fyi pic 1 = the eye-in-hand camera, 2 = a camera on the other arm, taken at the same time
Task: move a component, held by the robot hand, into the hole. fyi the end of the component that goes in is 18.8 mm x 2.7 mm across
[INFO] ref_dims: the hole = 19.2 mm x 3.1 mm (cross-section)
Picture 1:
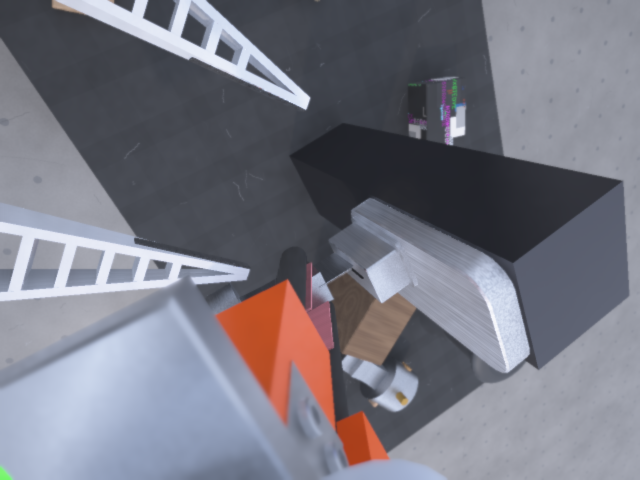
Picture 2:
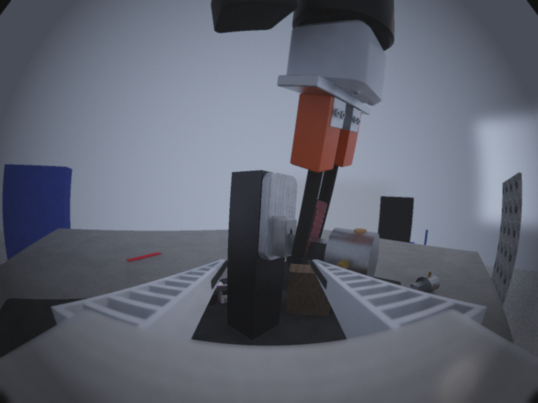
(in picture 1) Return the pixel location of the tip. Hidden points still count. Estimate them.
[345, 261]
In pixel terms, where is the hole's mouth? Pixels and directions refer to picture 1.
[353, 269]
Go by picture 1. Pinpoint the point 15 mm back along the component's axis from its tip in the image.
[313, 281]
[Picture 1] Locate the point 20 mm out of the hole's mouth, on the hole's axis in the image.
[310, 299]
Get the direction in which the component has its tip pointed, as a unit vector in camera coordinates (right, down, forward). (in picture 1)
[0.84, -0.50, 0.19]
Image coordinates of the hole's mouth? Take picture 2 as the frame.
[290, 238]
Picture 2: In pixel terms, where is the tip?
[289, 243]
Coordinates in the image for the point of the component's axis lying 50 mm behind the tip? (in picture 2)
[342, 255]
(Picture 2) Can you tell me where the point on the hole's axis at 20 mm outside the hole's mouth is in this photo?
[310, 242]
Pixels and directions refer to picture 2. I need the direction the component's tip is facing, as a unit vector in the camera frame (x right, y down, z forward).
[-0.73, -0.06, 0.68]
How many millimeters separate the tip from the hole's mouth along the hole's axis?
0.3 mm
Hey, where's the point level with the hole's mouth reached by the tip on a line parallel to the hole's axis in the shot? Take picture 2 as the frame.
[288, 243]
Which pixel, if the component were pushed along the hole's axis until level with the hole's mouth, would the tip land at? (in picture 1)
[345, 261]
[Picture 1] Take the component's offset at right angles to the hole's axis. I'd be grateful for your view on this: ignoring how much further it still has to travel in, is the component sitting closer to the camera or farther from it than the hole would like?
farther
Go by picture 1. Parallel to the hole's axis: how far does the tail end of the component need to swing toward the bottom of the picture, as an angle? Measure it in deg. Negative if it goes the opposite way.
3
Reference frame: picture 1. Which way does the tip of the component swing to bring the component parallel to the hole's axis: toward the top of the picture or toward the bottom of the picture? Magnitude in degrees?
up, 3 degrees
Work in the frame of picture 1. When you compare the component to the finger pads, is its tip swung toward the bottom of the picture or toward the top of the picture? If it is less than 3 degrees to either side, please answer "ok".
ok
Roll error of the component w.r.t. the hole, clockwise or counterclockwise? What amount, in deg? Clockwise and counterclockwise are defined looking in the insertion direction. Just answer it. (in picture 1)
counterclockwise, 7 degrees
